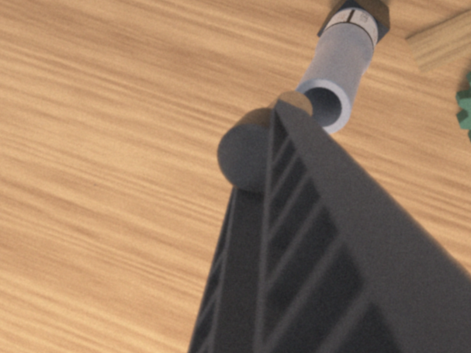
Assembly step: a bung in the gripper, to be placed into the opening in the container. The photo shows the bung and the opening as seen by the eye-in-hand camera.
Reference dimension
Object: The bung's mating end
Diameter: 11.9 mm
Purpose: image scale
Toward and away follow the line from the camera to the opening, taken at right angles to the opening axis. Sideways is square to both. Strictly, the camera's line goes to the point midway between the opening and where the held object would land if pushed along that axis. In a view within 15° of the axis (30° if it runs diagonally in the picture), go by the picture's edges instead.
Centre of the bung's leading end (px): (292, 110)
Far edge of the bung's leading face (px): (284, 126)
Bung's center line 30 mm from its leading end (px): (262, 146)
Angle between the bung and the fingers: 18 deg
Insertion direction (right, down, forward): [0.25, -0.38, 0.89]
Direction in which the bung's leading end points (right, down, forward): [0.28, -0.29, 0.91]
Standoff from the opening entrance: 4.9 mm
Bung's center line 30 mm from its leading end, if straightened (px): (266, 157)
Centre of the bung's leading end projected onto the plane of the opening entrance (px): (296, 103)
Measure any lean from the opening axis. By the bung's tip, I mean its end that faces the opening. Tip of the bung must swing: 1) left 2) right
1
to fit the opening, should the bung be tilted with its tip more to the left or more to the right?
left
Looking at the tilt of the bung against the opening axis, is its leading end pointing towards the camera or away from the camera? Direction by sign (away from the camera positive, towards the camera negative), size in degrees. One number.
4
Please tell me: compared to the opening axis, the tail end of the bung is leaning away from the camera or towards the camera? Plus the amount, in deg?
Towards, 4 deg
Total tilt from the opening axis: 5 deg
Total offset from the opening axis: 7.0 mm
